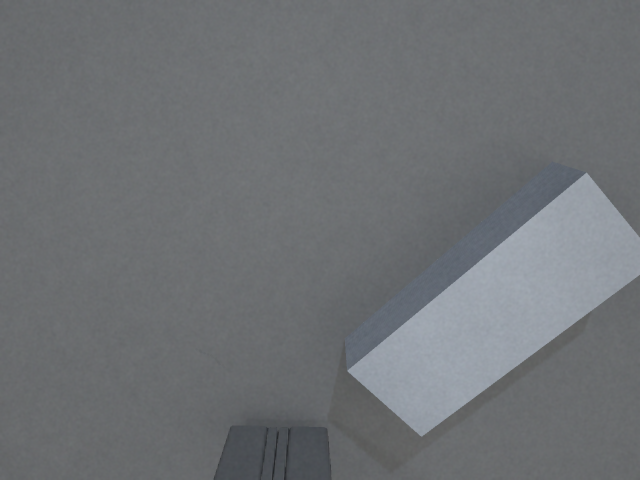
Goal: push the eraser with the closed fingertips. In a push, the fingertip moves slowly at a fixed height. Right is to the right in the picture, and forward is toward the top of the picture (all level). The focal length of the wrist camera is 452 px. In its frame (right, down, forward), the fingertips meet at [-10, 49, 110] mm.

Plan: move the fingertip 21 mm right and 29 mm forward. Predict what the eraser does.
It slides, and turns clockwise by about 5° (seen from above).
